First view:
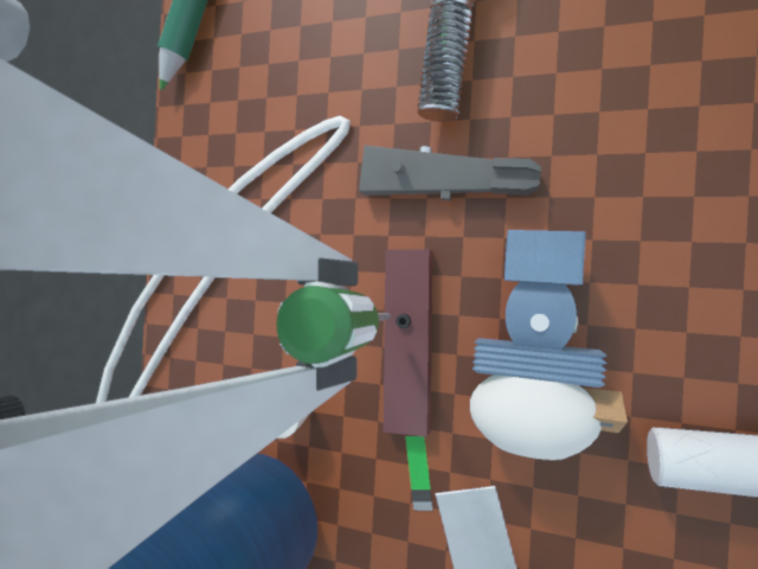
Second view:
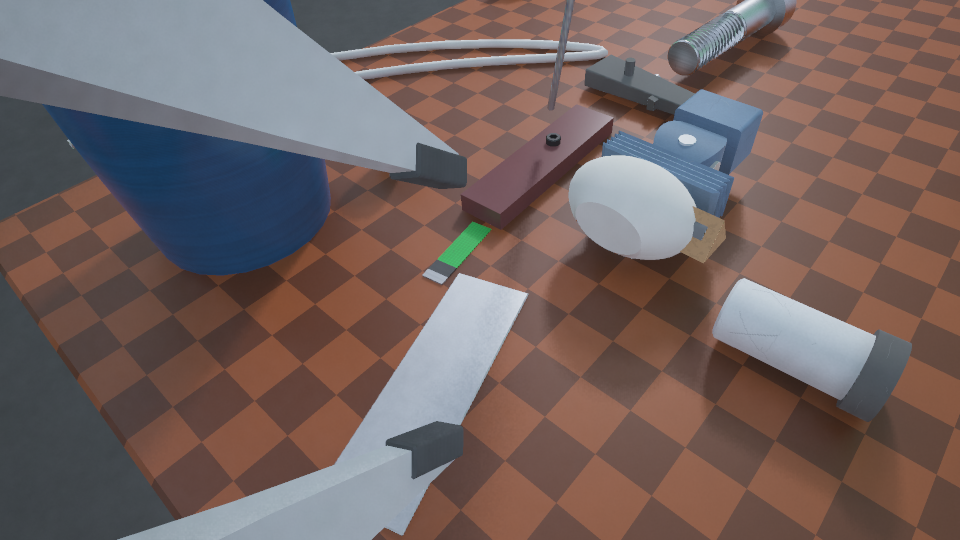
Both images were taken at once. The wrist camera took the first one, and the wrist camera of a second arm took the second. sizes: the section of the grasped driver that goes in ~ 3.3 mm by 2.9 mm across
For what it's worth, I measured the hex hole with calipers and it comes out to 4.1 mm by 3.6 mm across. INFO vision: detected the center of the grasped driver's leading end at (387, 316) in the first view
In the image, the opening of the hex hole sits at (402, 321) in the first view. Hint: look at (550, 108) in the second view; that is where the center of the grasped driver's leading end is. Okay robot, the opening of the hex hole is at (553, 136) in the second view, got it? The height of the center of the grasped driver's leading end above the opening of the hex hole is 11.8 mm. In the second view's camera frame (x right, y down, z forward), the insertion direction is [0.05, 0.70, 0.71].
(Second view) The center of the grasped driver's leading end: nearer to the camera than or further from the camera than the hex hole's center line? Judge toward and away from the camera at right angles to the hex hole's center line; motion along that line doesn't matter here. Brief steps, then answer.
The second view: tip at (550, 108), hex hole at (553, 136)
The first view: tip at (387, 316), hex hole at (402, 321)
Let g be the gap along the axis, d the offset away from the second view's camera, and s the offset to the right in the second view
s ≈ -1.7 mm
In the second view it looks 12.4 mm out along the axis: 0.83 g + 0.55 d = 12.4
In the first view it looks -3.9 mm across the axis (down is positive): -0.94 d - 0.34 s = -3.9
Solving: g = 11.8 mm, d = 4.8 mm
=> further

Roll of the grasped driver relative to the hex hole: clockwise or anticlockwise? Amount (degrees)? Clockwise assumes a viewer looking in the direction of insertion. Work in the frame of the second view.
Unclear from this view: somewhere between 11° clockwise and 30° anticlockwise. A closer look or another angle would help.

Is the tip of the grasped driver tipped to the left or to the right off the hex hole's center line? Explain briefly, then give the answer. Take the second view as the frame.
Tip at (550, 108)
30 mm back along its center line: (561, 48)
If it were straight, that would be at (552, 46)
The difference has a component of 9.5 px to the right
At about 2.37 px/mm, that's 9.5 / 2.37 = 4.0 mm
Its back end leans asin(4.0 / 30) = 8° that way, so its tip points to the left
=> left

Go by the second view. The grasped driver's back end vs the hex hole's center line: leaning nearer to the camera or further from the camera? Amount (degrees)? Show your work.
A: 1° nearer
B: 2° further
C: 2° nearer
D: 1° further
If it were straight, the grasped driver would be seen about 59° from end-on
It's seen about 57° from end-on
Its back end leans 59 - 57 = 2° nearer to the camera, so its tip points further from the camera
=> C
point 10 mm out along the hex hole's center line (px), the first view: (396, 322)
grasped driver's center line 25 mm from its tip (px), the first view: (377, 317)
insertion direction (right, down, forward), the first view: [0.31, 0.02, 0.95]
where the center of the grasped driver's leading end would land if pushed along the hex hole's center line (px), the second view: (549, 130)
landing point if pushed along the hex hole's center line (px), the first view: (394, 314)

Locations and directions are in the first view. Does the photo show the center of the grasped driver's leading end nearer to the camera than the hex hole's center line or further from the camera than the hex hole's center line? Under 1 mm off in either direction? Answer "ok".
further

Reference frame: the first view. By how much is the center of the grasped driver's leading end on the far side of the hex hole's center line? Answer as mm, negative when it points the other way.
3.3
